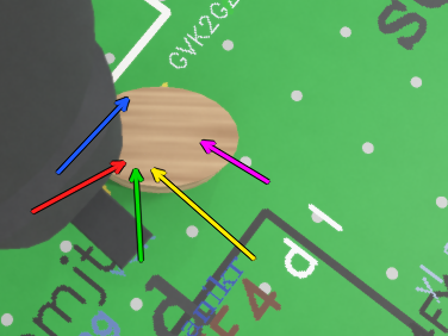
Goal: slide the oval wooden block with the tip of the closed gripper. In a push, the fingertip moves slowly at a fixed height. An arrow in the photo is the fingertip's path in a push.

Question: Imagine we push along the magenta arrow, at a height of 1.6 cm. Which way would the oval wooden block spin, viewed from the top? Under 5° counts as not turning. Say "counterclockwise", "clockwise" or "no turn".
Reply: counterclockwise

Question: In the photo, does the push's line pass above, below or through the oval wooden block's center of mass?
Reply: Above it

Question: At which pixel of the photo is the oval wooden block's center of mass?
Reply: (160, 142)

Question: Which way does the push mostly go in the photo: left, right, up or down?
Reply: left

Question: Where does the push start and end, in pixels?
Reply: From (267, 181) to (202, 142)
